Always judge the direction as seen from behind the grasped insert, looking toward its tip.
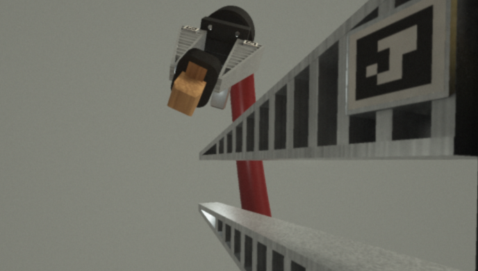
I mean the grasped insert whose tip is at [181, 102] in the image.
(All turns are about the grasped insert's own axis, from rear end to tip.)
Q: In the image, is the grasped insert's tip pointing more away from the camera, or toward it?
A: Toward
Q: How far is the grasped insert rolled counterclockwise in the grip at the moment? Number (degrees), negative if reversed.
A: 12.1
